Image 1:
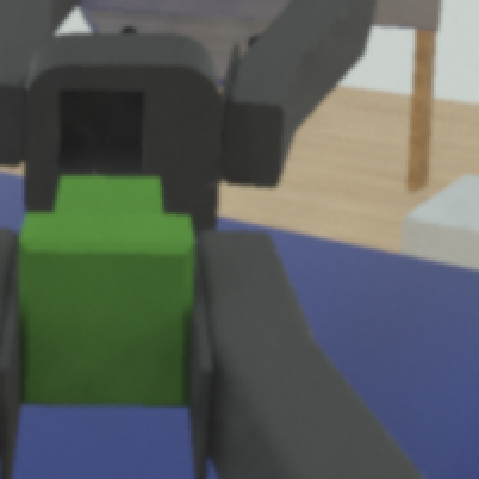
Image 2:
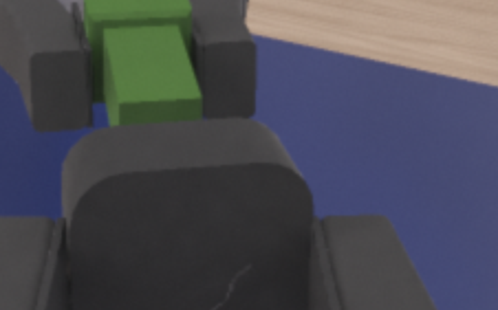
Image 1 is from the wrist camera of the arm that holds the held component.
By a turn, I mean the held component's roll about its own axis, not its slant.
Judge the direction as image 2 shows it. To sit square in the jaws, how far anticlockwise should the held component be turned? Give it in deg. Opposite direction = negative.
0

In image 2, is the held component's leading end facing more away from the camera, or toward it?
toward

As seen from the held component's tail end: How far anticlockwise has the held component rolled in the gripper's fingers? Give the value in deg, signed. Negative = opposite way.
0
